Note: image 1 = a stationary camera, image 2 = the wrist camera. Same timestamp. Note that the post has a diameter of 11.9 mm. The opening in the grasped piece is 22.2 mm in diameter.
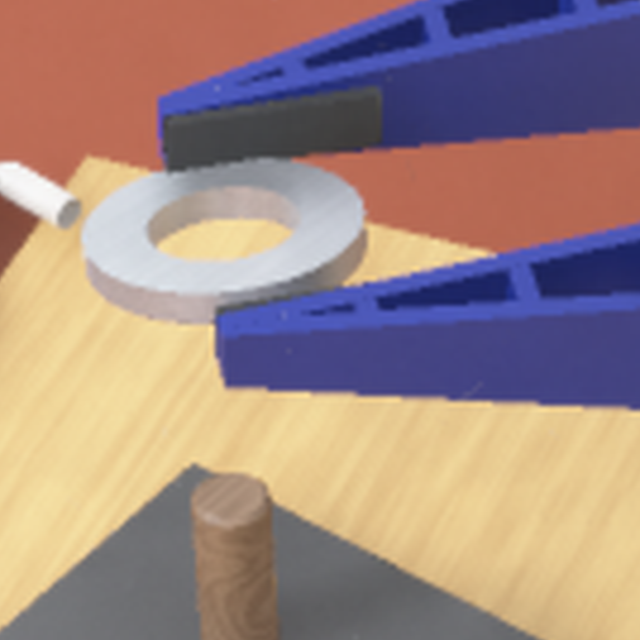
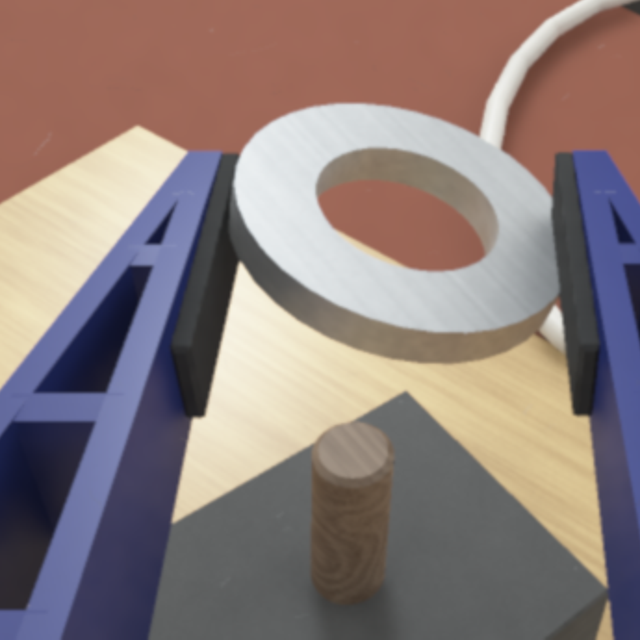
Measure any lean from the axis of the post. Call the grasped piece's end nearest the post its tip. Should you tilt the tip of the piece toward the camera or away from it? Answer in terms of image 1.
away
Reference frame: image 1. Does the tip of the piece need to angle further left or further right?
Further left
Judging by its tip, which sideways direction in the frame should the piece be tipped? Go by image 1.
Left
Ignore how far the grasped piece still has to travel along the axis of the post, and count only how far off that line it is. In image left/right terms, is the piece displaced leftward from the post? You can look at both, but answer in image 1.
No
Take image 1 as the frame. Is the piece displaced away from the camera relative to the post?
Yes
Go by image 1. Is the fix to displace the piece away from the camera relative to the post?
No
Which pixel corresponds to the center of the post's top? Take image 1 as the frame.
(230, 494)
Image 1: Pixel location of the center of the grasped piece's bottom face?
(226, 255)
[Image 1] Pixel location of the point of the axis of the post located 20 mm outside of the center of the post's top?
(223, 394)
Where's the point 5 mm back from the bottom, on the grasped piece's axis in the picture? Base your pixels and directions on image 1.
(223, 224)
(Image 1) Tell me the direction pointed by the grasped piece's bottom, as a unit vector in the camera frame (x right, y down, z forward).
[0.07, 0.84, 0.54]
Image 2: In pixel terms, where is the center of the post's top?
(353, 449)
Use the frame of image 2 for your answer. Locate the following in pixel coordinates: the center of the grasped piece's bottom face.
(397, 238)
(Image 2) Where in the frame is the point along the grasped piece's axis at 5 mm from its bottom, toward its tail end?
(408, 207)
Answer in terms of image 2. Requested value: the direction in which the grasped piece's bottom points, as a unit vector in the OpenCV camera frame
[-0.29, 0.76, 0.58]
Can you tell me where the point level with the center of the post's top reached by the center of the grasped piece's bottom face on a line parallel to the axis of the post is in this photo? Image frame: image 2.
(381, 464)
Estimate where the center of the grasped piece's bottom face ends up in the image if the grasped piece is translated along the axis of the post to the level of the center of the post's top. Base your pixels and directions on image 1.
(241, 473)
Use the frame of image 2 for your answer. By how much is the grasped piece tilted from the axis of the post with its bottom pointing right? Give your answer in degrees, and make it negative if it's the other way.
-12
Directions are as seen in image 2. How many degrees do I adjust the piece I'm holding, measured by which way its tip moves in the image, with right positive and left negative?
12°
